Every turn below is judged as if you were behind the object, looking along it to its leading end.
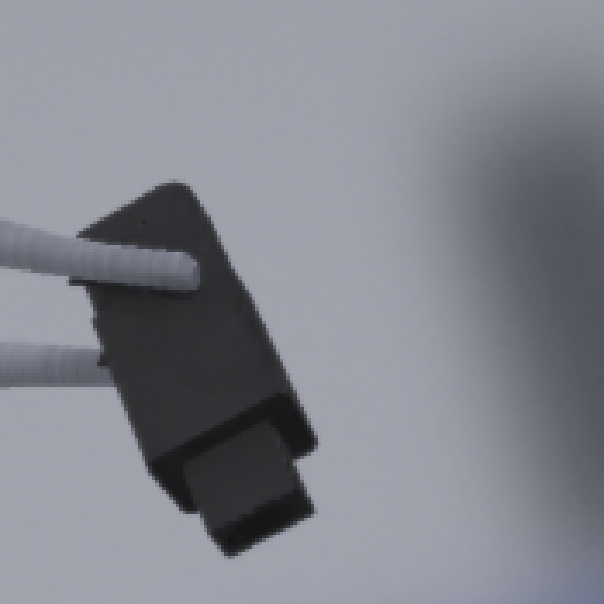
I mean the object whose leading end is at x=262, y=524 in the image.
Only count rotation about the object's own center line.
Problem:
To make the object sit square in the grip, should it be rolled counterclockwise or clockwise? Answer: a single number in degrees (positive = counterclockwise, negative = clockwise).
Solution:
+13
